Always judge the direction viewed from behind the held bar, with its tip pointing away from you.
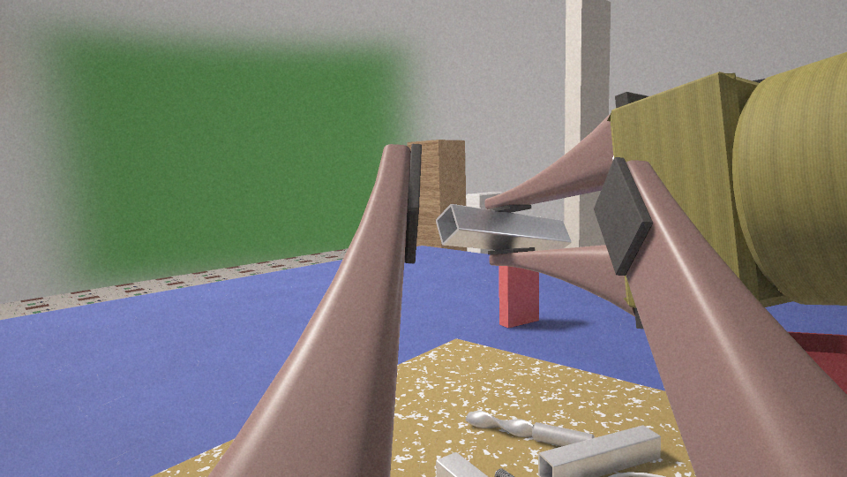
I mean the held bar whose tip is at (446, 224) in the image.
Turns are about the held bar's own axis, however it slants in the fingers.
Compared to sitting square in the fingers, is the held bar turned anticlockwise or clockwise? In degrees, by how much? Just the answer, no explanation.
Clockwise, 26 deg
